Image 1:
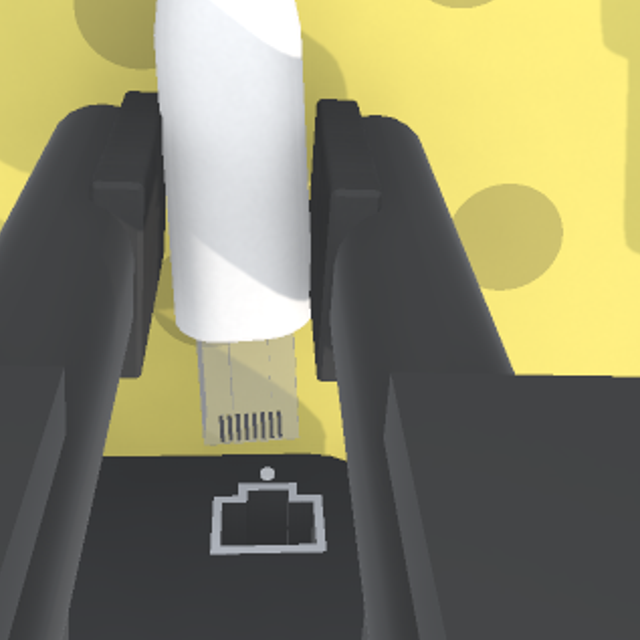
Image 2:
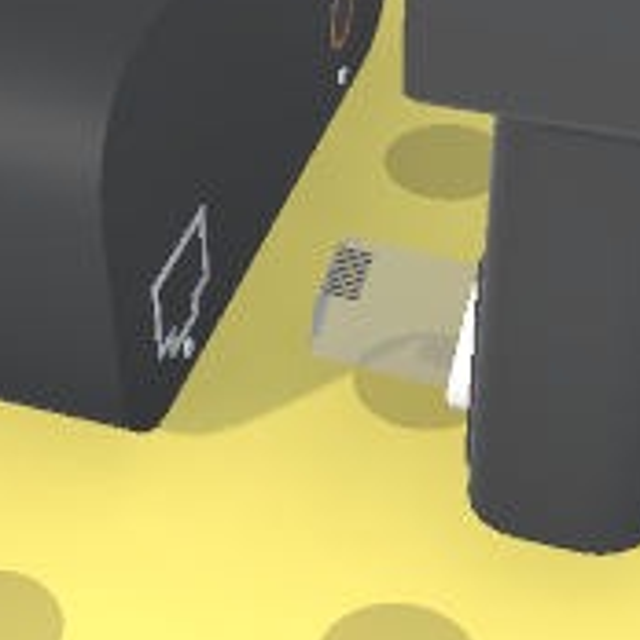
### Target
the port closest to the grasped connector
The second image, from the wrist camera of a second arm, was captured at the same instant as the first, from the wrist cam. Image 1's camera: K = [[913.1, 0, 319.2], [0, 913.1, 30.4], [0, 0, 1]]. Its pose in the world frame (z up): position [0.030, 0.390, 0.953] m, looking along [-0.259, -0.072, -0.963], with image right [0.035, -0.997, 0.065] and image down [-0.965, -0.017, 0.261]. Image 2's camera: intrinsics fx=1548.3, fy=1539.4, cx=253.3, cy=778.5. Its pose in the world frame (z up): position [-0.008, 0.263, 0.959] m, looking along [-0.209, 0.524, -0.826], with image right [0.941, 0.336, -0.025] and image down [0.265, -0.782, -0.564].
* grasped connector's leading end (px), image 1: [252, 426]
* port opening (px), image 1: [268, 523]
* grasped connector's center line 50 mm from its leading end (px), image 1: [228, 34]
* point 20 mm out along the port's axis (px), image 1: [271, 390]
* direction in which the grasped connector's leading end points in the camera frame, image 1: [0.04, 0.98, 0.18]
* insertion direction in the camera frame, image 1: [-0.03, 0.97, 0.26]
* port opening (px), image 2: [181, 282]
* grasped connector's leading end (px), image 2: [324, 294]
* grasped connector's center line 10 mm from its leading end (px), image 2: [418, 316]
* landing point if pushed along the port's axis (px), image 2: [189, 266]
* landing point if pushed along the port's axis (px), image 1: [250, 526]
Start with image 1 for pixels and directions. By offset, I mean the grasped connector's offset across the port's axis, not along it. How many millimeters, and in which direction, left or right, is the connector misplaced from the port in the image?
2.3 mm, left
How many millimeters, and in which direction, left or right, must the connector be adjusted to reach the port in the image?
2.3 mm, right
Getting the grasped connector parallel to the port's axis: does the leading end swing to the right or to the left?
left
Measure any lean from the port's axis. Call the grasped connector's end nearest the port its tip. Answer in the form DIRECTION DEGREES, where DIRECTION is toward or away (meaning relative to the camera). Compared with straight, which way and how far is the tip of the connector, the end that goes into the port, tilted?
toward 5
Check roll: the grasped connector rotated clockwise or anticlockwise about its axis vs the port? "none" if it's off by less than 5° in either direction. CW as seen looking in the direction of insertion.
none
